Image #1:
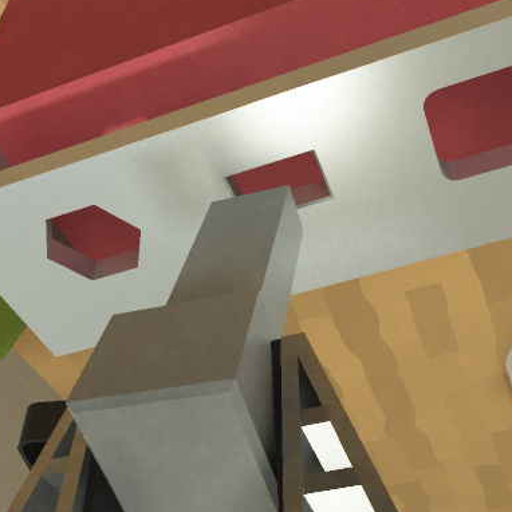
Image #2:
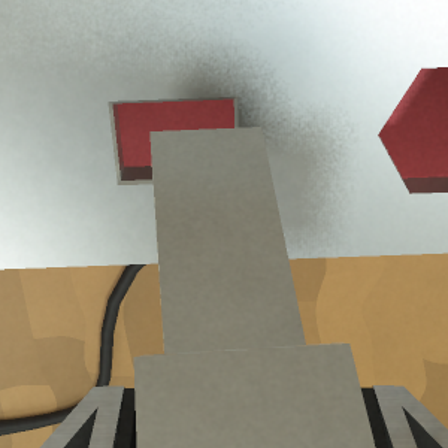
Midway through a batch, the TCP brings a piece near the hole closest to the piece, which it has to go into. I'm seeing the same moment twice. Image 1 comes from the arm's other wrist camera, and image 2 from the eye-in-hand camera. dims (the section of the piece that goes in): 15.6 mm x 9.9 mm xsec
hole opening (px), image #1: (278, 188)
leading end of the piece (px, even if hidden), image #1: (258, 214)
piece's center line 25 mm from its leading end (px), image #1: (235, 285)
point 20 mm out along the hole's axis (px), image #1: (283, 260)
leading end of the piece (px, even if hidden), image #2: (205, 154)
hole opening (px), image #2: (175, 142)
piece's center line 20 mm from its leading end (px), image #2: (218, 251)
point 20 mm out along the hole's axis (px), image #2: (169, 199)
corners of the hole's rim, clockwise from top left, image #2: (112, 104), (233, 100), (236, 178), (120, 182)
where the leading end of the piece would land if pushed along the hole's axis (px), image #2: (205, 140)
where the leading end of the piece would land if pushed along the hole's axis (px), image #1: (257, 195)

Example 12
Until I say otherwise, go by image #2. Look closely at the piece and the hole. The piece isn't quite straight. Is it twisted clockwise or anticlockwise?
clockwise

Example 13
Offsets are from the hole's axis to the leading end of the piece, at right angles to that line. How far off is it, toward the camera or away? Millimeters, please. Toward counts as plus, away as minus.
+0.7 mm

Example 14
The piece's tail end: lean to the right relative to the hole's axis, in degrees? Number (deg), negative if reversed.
6

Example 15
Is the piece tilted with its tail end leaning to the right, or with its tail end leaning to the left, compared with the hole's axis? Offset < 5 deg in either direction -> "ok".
right

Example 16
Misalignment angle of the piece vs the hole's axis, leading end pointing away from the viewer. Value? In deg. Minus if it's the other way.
-15

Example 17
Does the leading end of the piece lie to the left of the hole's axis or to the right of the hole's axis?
right

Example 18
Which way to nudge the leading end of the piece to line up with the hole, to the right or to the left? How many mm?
4.5 mm left
